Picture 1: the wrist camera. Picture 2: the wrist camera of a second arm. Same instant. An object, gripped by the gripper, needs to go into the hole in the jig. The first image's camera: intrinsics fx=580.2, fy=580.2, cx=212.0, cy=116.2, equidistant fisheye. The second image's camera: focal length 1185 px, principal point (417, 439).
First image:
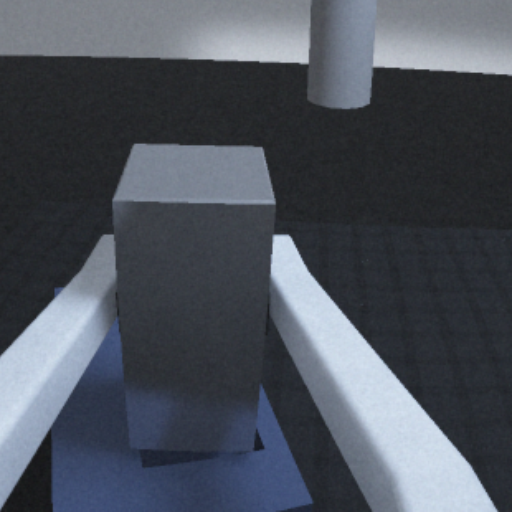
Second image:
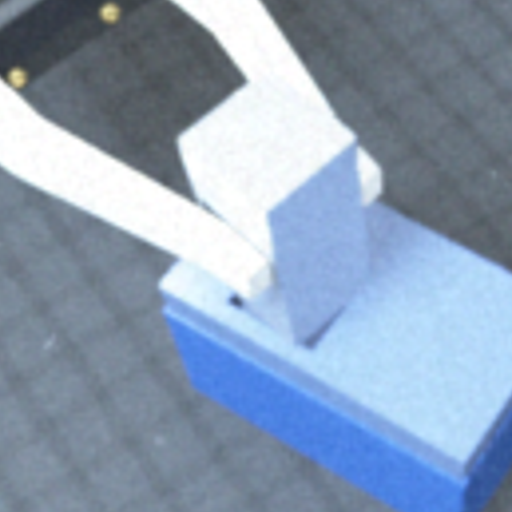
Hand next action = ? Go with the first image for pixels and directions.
Turn the object 12.2° counterclockwise, as seen from its back end. Then slide it straight in.

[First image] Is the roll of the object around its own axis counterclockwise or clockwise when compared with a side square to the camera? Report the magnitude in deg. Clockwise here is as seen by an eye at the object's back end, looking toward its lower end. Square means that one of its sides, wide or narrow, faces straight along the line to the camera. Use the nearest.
clockwise, 1.2°
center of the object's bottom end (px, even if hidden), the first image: (193, 410)
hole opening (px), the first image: (193, 417)
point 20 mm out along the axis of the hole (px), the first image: (191, 361)
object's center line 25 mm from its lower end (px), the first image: (193, 337)
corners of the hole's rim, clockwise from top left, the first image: (129, 386), (235, 372), (265, 449), (142, 468)
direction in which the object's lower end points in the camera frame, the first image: [-0.02, 0.96, 0.29]
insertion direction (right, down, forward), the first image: [0.00, 0.96, 0.30]
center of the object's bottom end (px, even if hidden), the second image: (298, 284)
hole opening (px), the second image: (298, 288)
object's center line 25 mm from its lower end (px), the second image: (288, 237)
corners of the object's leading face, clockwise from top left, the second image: (228, 285), (300, 225), (368, 284), (296, 347)
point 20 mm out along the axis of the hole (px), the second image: (291, 249)
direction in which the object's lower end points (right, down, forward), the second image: [0.01, 0.39, 0.92]
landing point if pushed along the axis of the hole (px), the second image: (299, 289)
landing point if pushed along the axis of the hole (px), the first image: (193, 416)

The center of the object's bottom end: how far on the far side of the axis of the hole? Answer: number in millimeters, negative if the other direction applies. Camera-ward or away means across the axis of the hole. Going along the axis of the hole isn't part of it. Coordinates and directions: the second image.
-0.3

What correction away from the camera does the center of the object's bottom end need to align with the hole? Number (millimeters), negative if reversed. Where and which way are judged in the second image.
0.3
